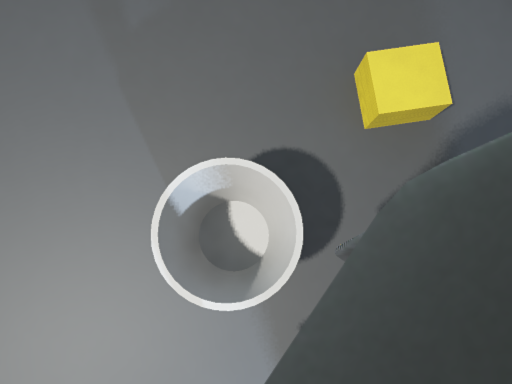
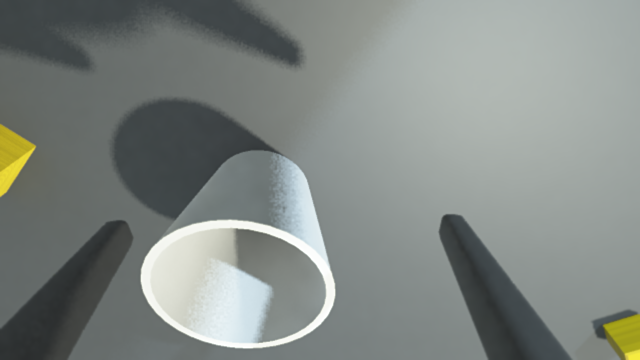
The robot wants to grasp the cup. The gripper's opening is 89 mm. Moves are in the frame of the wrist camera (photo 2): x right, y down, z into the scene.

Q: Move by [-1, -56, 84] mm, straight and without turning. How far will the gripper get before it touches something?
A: About 93 mm
